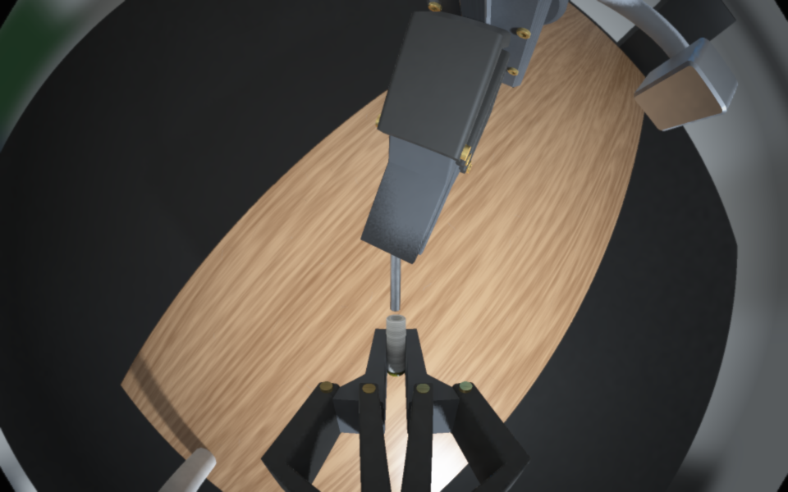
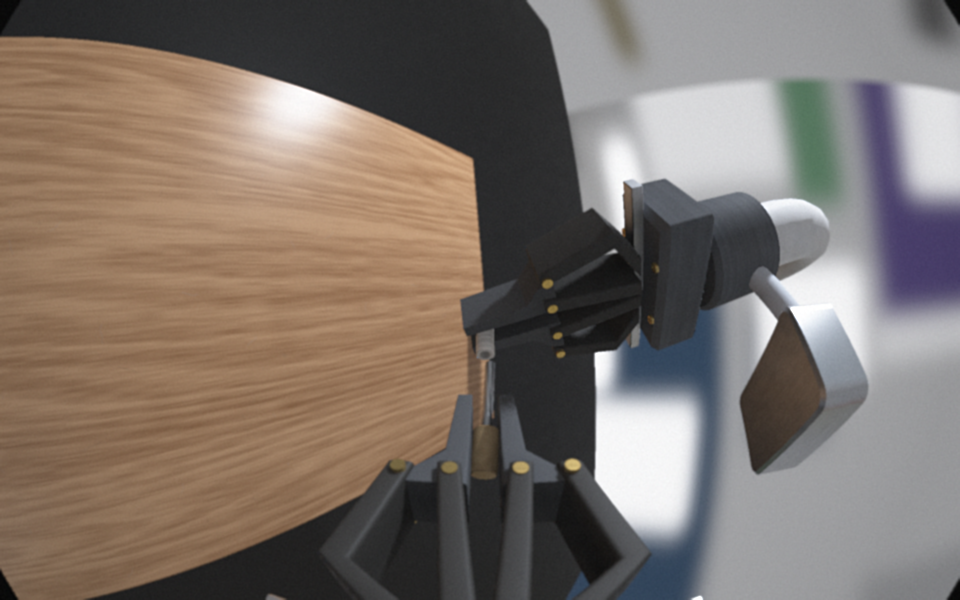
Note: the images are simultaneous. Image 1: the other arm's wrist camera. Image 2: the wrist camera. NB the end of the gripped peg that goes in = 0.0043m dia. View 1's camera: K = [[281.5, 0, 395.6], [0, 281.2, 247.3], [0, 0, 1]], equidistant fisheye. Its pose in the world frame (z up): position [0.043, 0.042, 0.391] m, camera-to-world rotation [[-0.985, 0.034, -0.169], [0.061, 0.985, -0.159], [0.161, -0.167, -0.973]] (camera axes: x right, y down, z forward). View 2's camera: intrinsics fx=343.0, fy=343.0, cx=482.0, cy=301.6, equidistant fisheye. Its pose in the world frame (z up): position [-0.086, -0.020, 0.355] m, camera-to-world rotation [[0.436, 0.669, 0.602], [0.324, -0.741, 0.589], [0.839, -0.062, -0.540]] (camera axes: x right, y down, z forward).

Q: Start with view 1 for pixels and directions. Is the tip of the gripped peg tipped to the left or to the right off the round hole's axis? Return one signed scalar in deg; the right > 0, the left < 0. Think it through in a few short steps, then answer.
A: Tip at [395, 309]
20 mm back along its center line: [395, 263]
If it were straight, that would be at [395, 263]
The difference has a component of 0.6 px to the right
At about 2.51 px/mm, that's 0.6 / 2.51 = 0.2 mm
Its tail end leans asin(0.2 / 20) = 1° that way, so its tip points to the left
Final answer: -1
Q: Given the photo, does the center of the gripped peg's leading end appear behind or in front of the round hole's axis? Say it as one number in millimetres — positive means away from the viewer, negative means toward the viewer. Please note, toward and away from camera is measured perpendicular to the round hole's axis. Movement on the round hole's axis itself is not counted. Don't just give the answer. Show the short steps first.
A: View 1: tip at [395, 309], round hole at [396, 318]
View 2: tip at [490, 363], round hole at [485, 354]
Let g be the gap along the axis, d the offset away from view 1's camera, and s the offset to the right in view 1
s ≈ -0.4 mm
In view 1 it looks 3.4 mm out along the axis: 0.9 g + 0.43 d = 3.4
In view 2 it looks 2.3 mm across the axis (right is positive): -0.96 d - 0.27 s = 2.3
Solving: g = 4.9 mm, d = -2.3 mm
Final answer: -2.3
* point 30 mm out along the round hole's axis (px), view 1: [396, 249]
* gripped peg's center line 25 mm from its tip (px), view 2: [487, 411]
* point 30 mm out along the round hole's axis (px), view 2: [484, 412]
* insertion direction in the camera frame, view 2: [0.01, -0.67, 0.74]
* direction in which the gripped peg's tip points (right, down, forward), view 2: [0.06, -0.67, 0.74]
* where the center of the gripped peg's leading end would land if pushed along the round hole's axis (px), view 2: [490, 354]
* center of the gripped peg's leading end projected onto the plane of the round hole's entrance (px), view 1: [395, 320]
